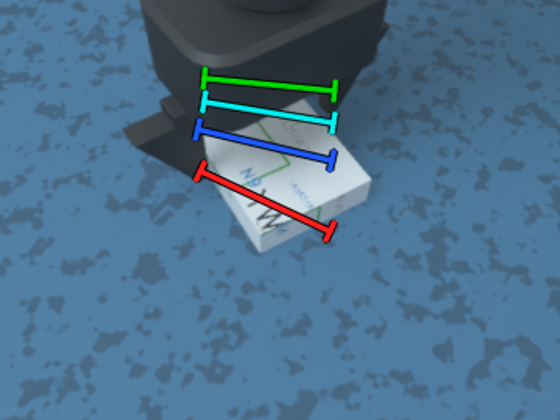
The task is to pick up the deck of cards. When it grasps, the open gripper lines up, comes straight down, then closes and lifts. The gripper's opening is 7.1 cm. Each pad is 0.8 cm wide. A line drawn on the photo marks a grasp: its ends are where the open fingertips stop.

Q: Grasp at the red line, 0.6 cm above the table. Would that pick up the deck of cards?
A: No
